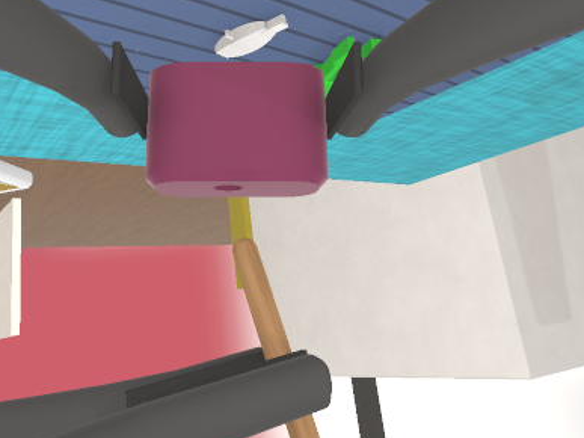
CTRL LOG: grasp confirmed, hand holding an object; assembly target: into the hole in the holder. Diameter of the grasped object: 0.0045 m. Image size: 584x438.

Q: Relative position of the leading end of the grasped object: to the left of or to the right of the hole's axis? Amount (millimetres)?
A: 2.4 mm right
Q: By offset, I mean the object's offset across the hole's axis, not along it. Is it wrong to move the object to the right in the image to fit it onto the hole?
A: Yes
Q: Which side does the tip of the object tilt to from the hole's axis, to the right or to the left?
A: Left
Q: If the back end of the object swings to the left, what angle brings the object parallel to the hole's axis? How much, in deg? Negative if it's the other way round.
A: 17
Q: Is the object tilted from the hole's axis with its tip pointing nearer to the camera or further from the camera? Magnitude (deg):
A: 6° further
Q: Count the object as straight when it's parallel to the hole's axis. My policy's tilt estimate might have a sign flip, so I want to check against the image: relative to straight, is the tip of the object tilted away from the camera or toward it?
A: The tip is tilted away from the camera.
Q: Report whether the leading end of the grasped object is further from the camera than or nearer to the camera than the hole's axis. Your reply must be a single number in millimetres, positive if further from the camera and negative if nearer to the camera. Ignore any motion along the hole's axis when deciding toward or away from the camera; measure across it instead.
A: -0.7
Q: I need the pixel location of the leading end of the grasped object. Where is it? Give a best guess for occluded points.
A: (241, 238)
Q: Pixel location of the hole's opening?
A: (228, 187)
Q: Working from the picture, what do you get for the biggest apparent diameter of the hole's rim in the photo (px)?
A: 30
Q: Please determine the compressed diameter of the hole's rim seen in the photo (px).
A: 6
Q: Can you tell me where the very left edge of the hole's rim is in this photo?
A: (213, 187)
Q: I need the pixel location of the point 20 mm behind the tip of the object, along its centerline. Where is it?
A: (277, 352)
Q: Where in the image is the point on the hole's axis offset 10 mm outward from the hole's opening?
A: (228, 242)
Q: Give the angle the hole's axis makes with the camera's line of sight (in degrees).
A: 79
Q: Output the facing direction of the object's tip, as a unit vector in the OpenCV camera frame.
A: [-0.30, -0.90, 0.33]
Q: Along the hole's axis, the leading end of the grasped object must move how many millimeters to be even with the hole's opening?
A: 9.4 mm
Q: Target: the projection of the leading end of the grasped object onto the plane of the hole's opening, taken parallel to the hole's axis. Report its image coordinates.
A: (241, 187)
